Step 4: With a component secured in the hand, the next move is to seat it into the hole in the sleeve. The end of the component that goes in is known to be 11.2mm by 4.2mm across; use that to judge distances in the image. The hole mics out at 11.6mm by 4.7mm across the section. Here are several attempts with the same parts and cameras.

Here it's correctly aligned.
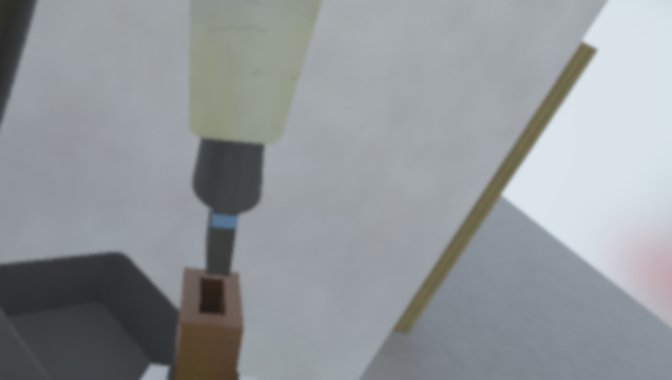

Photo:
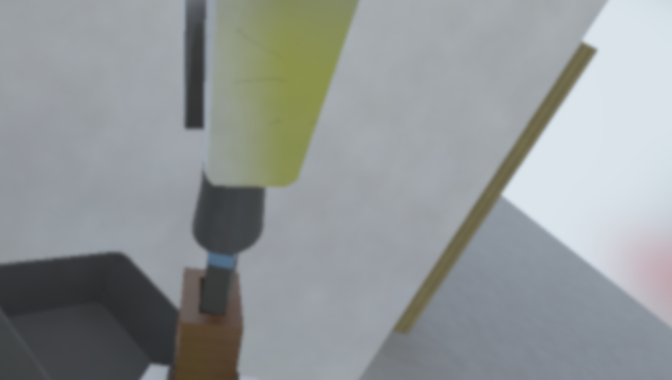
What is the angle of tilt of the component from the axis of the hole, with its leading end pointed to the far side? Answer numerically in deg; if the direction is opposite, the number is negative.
0

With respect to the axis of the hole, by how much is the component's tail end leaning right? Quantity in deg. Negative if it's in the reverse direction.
0

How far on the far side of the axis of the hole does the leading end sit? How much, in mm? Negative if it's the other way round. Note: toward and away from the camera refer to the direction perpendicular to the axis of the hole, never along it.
-2.2

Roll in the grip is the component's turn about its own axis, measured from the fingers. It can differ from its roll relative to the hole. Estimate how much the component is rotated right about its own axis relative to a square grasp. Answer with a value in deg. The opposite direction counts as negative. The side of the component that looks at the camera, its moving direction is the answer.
-20

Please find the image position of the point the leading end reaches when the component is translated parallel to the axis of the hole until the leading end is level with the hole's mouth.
(217, 303)
